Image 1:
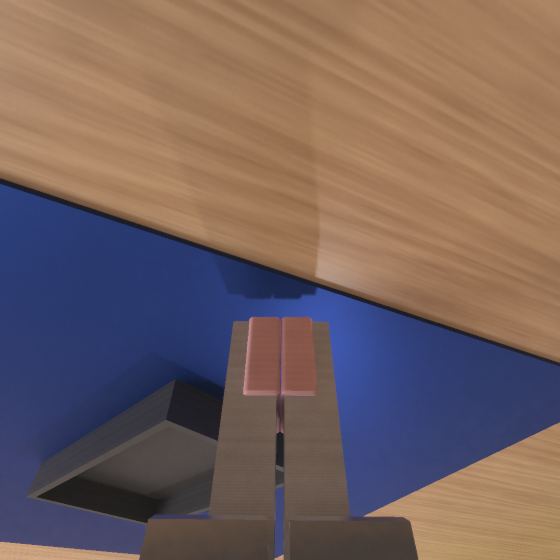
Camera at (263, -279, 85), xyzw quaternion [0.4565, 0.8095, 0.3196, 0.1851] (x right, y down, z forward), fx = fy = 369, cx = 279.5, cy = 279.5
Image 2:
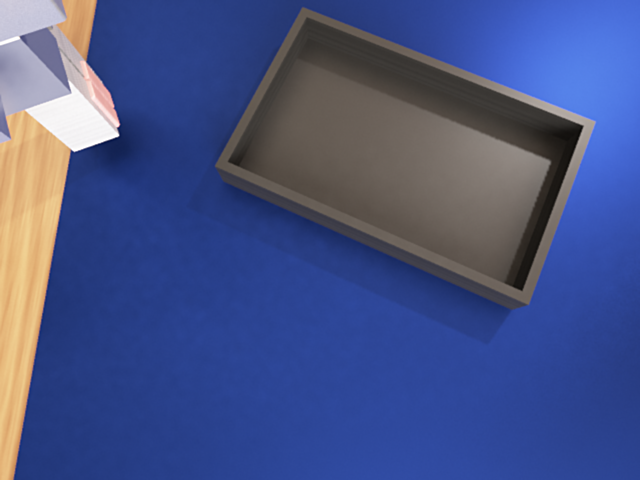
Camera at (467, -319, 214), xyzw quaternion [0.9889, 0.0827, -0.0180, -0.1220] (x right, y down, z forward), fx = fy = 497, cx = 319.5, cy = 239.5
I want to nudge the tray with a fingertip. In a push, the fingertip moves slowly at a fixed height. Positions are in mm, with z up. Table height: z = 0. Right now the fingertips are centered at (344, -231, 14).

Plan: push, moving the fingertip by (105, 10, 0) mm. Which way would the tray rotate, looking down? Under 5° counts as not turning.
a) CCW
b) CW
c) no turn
c

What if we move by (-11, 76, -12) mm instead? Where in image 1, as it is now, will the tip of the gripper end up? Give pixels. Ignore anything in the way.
(460, 364)

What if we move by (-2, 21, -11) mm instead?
(335, 332)
